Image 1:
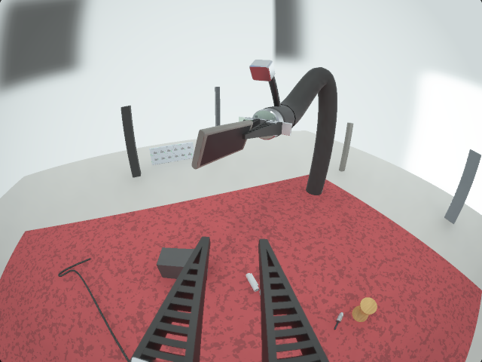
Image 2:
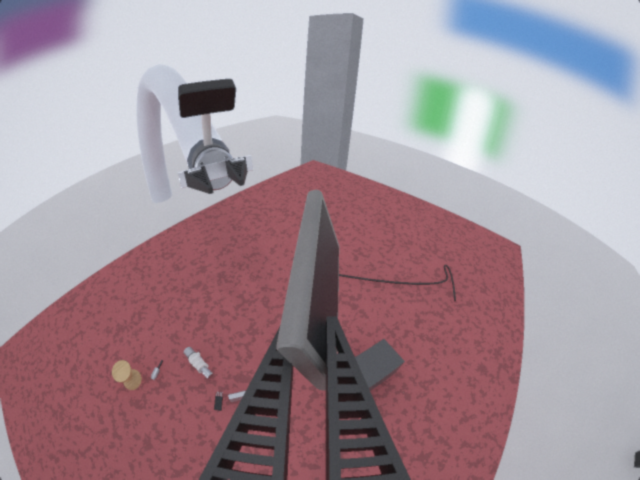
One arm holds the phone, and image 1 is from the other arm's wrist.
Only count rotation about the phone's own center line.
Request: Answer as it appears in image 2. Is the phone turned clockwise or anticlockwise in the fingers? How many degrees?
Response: Anticlockwise, 19°
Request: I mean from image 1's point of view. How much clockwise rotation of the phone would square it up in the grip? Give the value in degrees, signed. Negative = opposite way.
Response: -19
